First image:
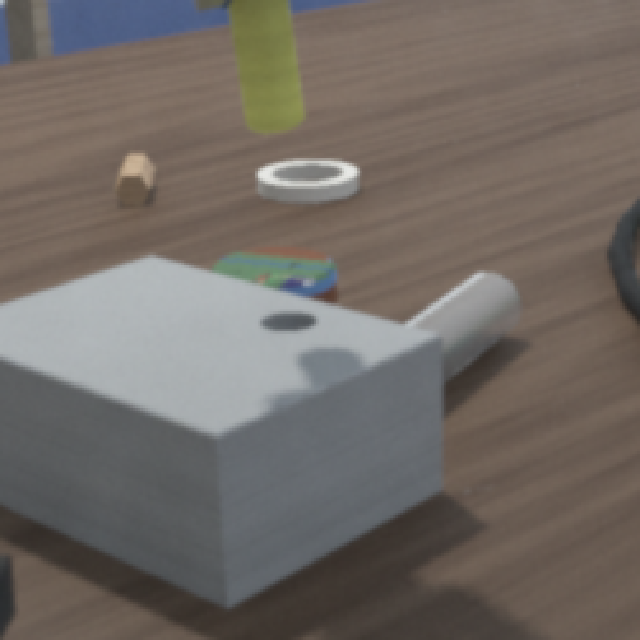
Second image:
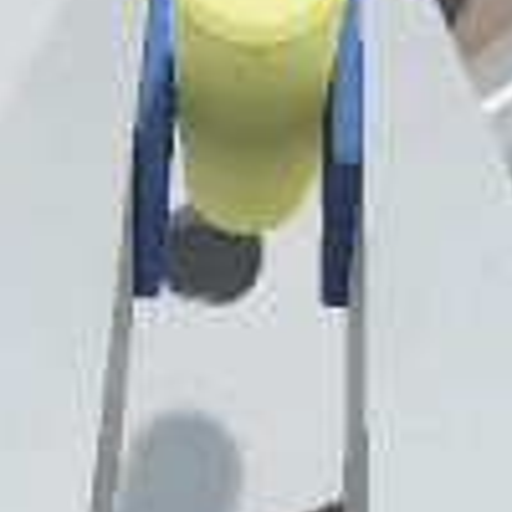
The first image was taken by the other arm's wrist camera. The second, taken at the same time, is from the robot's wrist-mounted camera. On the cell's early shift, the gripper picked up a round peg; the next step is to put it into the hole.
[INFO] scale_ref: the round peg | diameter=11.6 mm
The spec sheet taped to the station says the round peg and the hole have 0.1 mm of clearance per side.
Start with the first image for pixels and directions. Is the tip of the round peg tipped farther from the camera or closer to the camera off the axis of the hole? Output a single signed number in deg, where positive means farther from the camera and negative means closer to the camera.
2.1
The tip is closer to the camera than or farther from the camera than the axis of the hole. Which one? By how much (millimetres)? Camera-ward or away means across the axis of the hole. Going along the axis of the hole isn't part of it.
0.0 mm
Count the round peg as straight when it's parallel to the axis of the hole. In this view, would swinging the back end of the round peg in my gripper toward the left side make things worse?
Yes
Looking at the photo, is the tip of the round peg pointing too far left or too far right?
It's pointing too far right.
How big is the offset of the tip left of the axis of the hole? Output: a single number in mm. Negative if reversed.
0.7
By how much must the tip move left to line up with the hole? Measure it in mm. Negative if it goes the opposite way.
-0.7
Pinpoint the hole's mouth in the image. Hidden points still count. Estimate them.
(288,321)
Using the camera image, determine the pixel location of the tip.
(276,125)
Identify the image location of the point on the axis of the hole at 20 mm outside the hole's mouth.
(284,228)
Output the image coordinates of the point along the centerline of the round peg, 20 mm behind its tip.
(261,23)
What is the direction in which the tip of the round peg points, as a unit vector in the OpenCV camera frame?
[0.12, 0.89, 0.43]
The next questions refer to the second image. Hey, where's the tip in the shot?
(247,172)
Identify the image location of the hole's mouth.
(209,252)
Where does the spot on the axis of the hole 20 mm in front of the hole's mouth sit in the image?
(229,218)
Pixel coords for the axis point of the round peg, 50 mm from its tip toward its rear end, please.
(255,19)
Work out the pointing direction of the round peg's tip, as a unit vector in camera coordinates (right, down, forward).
[-0.06, 0.28, 0.96]
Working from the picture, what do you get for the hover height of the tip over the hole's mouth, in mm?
40.8 mm
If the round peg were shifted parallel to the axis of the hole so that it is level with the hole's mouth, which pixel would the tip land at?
(203,249)
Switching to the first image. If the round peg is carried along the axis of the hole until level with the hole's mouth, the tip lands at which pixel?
(285,321)
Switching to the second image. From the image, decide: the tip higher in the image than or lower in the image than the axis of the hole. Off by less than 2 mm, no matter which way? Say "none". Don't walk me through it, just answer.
none
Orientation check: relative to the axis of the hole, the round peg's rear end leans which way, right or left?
Left
